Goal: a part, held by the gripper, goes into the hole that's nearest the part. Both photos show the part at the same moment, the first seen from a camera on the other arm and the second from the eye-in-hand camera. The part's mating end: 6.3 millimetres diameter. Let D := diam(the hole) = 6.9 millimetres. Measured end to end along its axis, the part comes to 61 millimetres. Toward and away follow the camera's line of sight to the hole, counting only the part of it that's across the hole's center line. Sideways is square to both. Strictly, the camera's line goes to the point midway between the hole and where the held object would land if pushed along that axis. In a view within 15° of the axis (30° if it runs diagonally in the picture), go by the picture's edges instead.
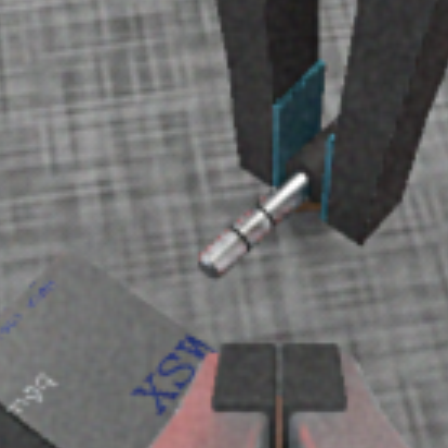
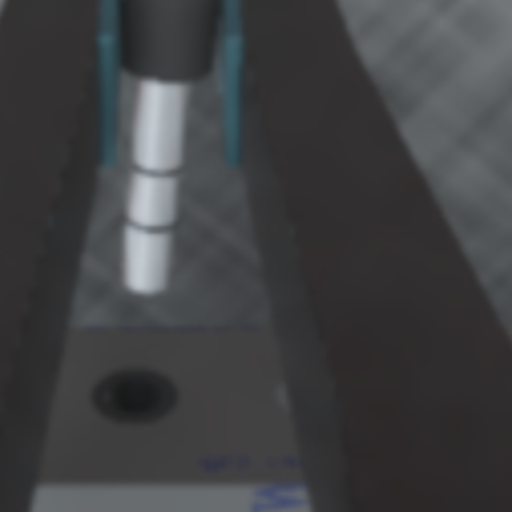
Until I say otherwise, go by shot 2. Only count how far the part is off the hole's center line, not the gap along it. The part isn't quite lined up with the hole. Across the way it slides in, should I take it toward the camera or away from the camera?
away
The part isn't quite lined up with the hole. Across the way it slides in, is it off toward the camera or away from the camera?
toward
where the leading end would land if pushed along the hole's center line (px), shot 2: [147, 411]
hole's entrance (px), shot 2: [134, 395]
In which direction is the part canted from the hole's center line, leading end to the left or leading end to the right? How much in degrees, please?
4.6 degrees left
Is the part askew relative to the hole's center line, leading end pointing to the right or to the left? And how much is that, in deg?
4.6 degrees left
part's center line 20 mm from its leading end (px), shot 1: [272, 210]
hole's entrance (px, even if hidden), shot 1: [141, 336]
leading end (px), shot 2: [146, 283]
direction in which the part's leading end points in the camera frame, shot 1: [-0.68, 0.68, -0.29]
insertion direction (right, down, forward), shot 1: [-0.62, 0.72, -0.31]
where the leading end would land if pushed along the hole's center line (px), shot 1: [145, 333]
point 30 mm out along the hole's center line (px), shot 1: [234, 238]
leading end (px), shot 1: [205, 269]
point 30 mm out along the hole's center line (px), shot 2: [132, 188]
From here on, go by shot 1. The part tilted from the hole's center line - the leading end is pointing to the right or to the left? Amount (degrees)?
4.0 degrees left
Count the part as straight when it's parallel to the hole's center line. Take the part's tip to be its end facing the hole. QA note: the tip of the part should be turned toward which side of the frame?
Right
